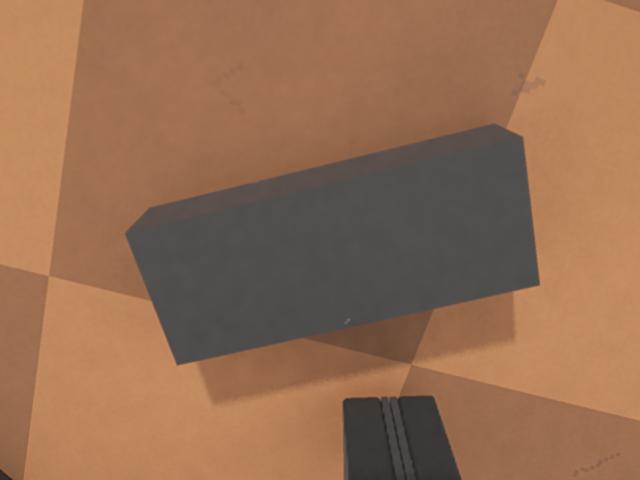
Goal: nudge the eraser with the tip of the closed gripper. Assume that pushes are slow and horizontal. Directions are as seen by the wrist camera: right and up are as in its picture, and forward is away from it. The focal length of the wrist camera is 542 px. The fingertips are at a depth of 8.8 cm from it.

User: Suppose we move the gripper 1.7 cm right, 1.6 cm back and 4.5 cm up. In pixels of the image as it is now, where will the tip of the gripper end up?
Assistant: [528, 155]

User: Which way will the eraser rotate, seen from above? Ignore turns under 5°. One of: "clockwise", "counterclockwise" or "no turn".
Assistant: counterclockwise

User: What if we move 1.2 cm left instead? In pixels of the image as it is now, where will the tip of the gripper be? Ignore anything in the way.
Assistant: [314, 443]
